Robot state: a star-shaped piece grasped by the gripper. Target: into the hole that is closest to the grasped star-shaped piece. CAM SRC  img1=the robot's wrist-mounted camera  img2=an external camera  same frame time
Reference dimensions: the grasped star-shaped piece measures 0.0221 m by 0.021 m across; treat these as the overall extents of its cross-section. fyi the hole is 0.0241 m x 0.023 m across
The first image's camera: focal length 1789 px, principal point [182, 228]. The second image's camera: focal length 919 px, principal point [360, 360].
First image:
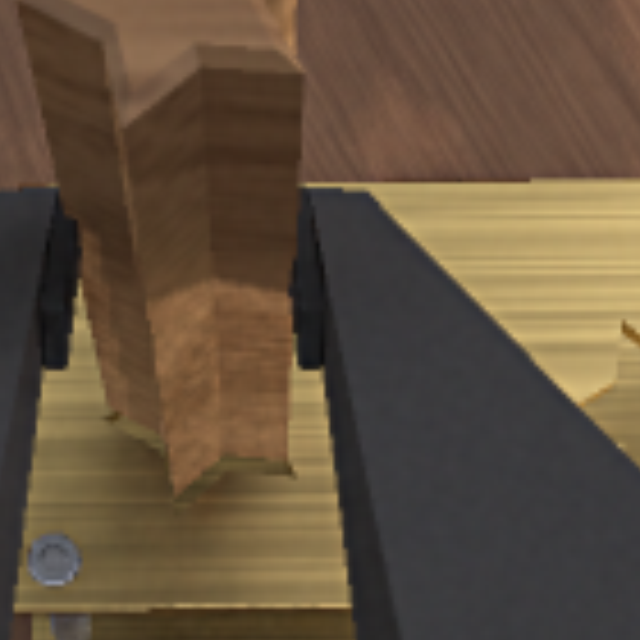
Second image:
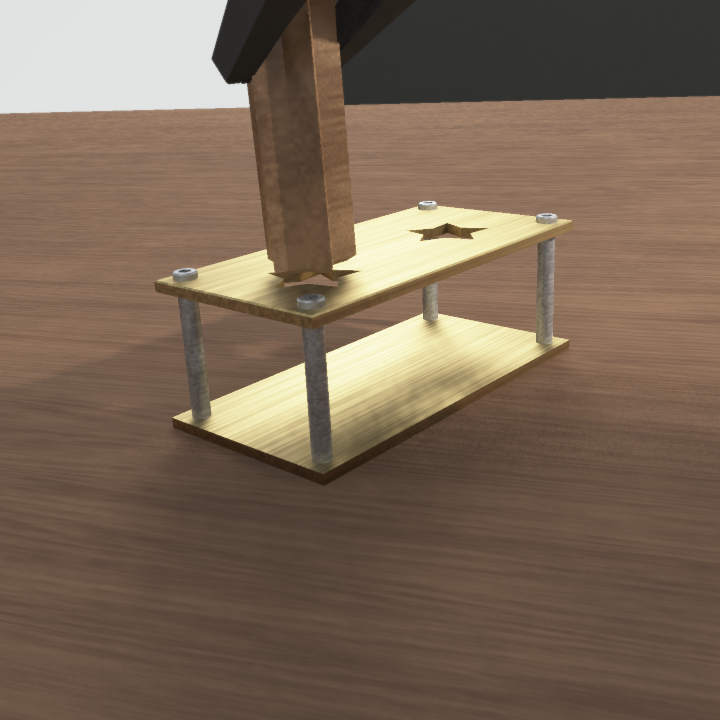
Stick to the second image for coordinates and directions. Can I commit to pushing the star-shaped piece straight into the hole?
Yes. It's lined up and straight, so guide it straight in.
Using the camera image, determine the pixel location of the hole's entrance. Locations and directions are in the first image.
[208, 418]
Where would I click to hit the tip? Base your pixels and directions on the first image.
[206, 408]
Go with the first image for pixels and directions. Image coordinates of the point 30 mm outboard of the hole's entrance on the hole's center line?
[212, 323]
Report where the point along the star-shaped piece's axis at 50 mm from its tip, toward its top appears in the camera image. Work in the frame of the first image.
[191, 228]
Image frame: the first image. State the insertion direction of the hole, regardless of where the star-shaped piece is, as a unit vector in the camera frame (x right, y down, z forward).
[0.00, 0.43, 0.90]
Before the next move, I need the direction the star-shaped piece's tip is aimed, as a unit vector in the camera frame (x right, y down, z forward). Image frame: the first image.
[0.04, 0.43, 0.90]
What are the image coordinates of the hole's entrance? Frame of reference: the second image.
[312, 275]
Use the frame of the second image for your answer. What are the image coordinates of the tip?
[310, 265]
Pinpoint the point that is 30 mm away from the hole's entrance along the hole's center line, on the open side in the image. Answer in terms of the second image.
[303, 150]
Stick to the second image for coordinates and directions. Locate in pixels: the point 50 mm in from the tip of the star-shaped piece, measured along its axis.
[287, 48]
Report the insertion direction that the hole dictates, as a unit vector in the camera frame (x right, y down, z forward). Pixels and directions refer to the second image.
[0.05, 0.94, 0.34]
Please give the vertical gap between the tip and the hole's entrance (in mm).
3 mm
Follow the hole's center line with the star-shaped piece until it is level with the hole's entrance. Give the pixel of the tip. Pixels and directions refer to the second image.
[310, 276]
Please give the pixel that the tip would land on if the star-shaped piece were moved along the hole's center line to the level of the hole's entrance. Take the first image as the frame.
[206, 416]
